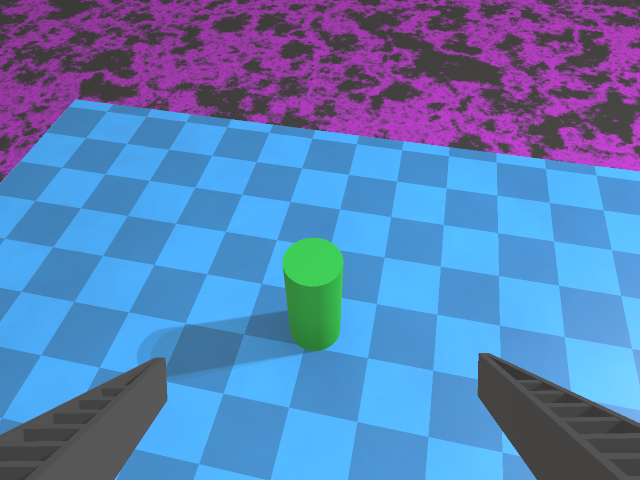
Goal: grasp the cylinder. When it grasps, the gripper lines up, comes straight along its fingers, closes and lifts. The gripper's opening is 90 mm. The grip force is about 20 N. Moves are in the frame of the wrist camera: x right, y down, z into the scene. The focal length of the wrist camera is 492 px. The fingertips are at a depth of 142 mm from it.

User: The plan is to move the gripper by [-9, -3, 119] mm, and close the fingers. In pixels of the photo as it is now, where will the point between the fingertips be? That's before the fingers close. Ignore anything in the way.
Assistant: [303, 307]

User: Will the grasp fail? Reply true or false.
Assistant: false

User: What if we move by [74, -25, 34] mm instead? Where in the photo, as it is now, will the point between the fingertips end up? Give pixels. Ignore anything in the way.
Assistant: [527, 281]

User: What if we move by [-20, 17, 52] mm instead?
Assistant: [270, 383]
